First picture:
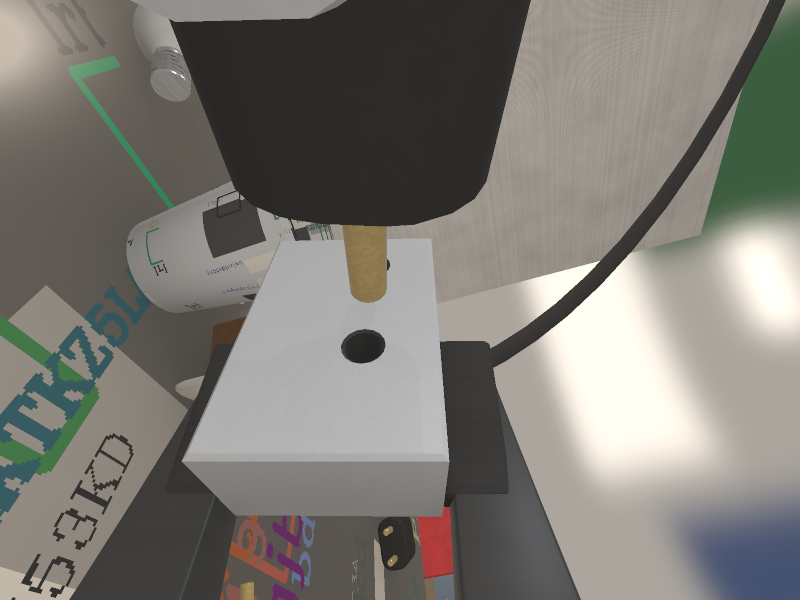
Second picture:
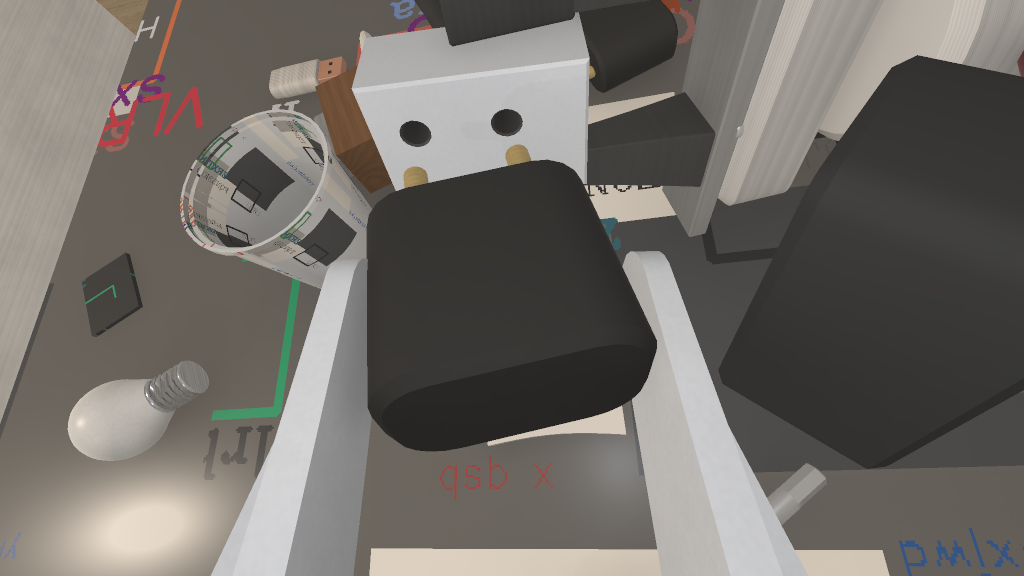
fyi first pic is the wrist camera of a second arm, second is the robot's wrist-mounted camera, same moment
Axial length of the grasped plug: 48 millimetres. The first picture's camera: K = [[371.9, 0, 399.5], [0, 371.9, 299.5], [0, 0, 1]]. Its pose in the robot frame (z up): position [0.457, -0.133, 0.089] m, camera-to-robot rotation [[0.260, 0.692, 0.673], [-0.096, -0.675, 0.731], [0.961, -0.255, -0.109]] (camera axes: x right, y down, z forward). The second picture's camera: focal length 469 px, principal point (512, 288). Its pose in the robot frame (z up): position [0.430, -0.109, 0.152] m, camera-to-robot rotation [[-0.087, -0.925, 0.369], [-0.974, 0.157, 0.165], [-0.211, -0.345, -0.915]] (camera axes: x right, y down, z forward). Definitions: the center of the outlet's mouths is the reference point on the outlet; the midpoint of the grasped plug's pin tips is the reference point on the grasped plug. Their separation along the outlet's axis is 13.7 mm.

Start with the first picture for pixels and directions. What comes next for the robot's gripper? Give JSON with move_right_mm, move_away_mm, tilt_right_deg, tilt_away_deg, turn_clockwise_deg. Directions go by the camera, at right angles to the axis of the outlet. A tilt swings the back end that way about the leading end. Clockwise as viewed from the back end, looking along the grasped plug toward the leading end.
{"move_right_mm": -1.9, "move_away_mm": 2.1, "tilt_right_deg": -2, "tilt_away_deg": 10, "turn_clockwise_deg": -1}
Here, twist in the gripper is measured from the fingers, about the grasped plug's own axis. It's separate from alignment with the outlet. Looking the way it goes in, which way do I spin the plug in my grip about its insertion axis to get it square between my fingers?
Clockwise
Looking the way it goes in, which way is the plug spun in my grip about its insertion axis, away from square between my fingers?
Counterclockwise
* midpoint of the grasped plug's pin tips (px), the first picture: (374, 236)
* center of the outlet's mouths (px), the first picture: (368, 301)
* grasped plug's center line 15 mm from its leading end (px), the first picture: (370, 128)
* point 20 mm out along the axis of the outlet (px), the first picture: (354, 186)
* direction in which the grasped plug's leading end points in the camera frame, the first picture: [-0.03, 0.61, 0.79]
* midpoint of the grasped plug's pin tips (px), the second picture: (466, 164)
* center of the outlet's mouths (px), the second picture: (460, 128)
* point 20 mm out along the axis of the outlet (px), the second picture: (458, 198)
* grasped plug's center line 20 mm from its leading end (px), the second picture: (483, 239)
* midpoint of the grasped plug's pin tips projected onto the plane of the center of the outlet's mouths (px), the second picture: (467, 118)
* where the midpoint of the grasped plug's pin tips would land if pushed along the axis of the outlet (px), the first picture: (381, 308)
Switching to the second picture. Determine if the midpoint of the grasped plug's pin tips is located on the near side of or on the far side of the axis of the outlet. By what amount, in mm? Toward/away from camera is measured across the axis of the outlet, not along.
3 mm to the near side
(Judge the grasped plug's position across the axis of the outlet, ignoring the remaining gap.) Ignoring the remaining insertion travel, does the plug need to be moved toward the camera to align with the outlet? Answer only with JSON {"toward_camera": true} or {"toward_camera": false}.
{"toward_camera": false}
